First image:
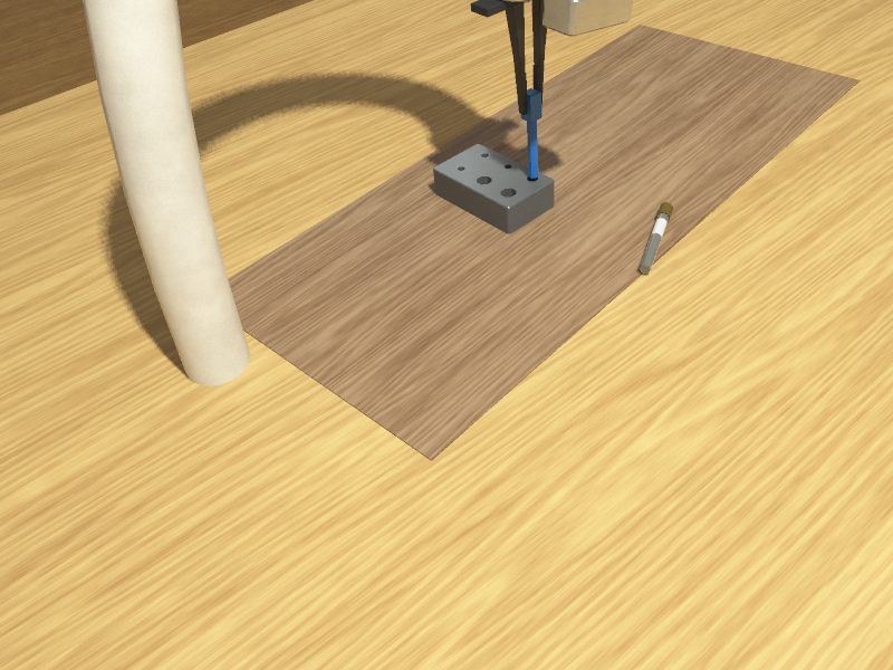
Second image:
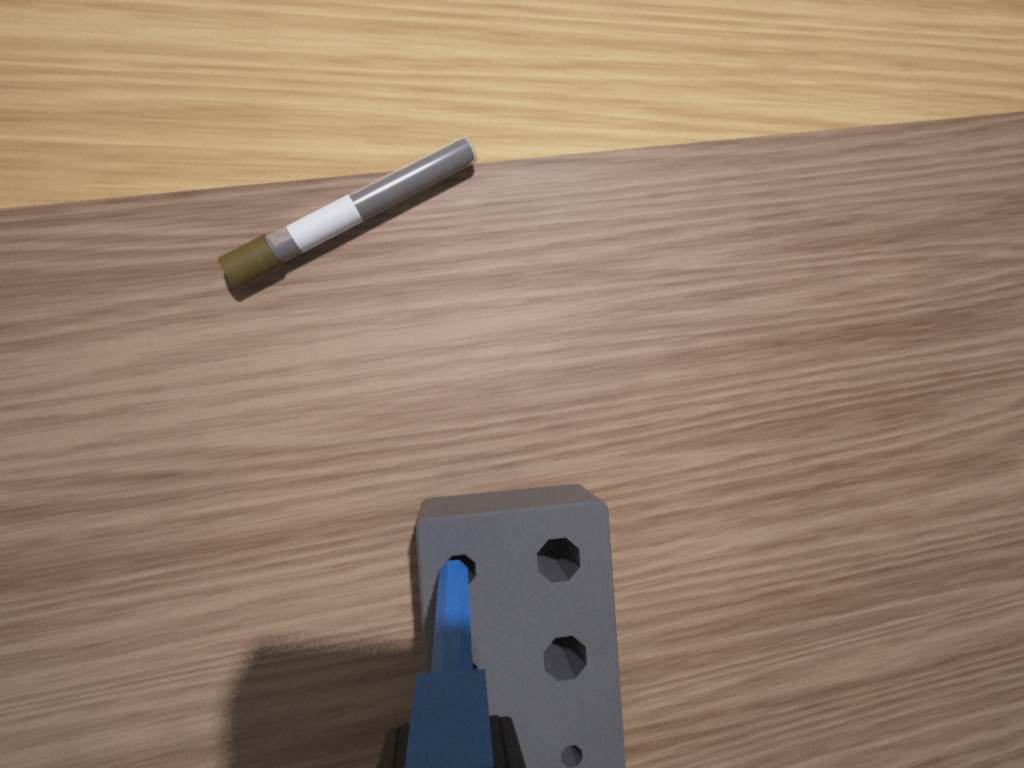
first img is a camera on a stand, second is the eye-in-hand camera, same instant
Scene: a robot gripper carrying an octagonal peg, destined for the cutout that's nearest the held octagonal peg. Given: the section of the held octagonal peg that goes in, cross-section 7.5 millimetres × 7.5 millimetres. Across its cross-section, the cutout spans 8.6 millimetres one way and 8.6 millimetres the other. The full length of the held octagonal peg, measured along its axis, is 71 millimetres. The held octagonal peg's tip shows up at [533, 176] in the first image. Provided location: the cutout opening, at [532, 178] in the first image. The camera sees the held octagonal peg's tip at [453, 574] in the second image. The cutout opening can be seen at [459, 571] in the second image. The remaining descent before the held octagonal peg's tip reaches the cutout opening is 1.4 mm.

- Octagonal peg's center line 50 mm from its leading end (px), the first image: [531, 117]
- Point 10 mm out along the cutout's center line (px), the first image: [532, 167]
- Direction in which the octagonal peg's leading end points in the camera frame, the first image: [0.10, 0.77, 0.63]
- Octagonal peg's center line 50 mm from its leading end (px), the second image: [451, 703]
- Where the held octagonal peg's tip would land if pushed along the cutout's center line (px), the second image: [453, 572]
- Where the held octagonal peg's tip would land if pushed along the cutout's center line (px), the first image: [533, 177]
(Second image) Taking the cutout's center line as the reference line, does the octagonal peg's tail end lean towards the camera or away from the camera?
Away
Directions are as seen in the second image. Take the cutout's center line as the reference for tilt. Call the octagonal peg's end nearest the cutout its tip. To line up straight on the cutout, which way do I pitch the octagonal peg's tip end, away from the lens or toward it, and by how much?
Away from the lens, 3°
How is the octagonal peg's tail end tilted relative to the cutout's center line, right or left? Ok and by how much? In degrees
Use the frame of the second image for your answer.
Left, 1 deg
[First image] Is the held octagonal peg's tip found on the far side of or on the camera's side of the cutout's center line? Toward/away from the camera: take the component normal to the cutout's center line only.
Far side
